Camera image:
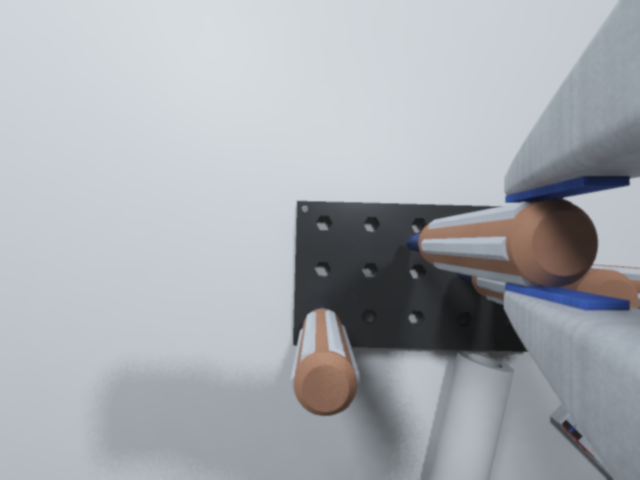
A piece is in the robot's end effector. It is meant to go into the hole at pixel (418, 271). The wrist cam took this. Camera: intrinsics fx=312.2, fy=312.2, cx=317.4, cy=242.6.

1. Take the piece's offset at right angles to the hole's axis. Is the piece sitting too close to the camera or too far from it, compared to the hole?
Too close

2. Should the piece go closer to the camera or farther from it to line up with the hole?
Farther

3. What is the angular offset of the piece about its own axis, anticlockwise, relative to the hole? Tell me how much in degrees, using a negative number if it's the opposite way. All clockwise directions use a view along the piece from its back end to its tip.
+2
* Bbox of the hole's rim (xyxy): [410, 264, 426, 278]
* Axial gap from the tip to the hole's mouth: 16 mm
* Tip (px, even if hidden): (413, 243)
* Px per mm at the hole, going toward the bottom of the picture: 1.6
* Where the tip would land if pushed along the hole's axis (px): (406, 243)
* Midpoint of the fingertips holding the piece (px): (520, 243)
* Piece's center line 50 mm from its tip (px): (449, 243)
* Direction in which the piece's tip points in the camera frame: [0.00, 0.00, 1.00]
